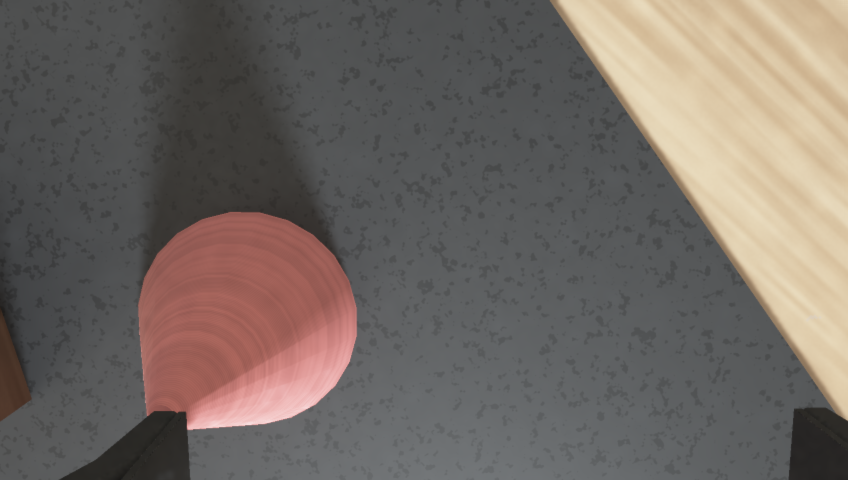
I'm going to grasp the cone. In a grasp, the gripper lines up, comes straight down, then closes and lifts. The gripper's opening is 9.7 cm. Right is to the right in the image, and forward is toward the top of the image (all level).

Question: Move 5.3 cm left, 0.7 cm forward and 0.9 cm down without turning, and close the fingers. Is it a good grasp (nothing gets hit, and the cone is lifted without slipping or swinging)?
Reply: Yes

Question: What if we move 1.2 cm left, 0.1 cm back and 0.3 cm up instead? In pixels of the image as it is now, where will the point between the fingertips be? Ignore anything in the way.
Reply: (415, 475)
